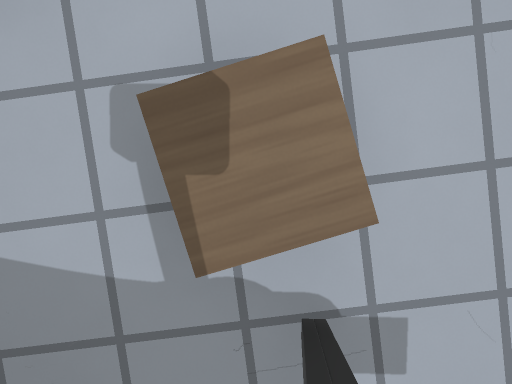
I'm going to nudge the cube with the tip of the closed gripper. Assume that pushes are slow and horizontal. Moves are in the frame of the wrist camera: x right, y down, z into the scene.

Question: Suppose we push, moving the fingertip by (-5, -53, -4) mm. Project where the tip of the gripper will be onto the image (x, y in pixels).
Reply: (301, 184)

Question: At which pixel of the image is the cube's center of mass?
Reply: (259, 159)

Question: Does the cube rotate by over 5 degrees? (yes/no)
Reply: yes

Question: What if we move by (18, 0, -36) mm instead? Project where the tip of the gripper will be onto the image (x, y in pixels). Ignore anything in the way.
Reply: (391, 366)

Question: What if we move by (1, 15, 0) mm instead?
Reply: (316, 366)
